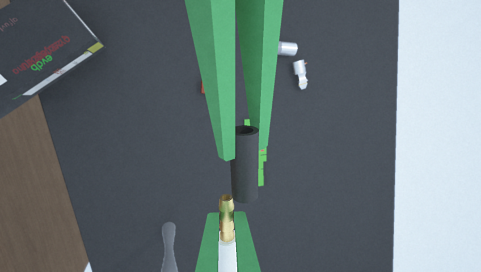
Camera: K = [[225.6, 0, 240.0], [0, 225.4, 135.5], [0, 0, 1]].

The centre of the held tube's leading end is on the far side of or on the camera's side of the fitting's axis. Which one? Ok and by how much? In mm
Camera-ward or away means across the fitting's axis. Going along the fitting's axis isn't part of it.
Camera's side, 2 mm
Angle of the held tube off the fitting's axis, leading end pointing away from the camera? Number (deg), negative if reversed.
0.5
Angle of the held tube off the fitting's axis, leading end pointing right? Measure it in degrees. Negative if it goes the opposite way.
1.4
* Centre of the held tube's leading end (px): (245, 195)
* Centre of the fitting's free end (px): (226, 197)
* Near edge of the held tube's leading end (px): (245, 203)
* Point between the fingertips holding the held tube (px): (244, 153)
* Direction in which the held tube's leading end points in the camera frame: [0.02, 0.93, 0.38]
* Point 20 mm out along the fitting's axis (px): (225, 165)
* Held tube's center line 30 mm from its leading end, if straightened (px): (245, 144)
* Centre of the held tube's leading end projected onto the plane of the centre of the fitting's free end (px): (244, 199)
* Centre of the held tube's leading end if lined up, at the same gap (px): (226, 193)
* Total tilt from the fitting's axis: 1.5 degrees
